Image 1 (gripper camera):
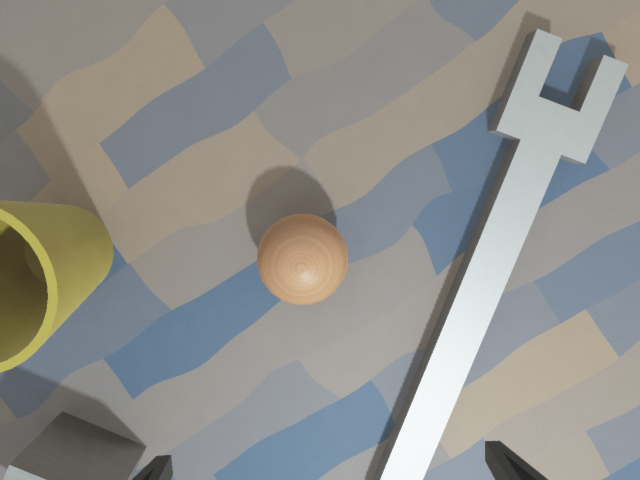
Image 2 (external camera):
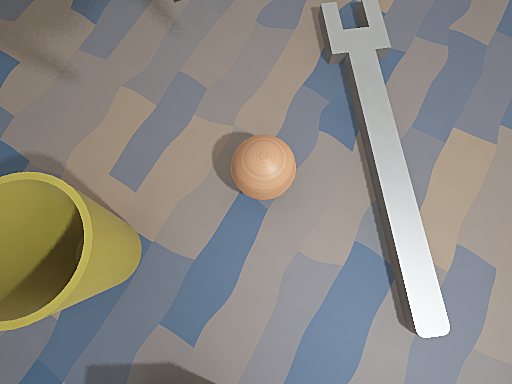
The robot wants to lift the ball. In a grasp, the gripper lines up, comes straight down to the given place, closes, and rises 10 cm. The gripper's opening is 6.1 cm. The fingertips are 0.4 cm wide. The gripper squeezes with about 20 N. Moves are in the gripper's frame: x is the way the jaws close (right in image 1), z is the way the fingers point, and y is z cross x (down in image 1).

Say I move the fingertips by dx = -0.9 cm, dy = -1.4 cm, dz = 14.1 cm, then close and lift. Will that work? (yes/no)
yes
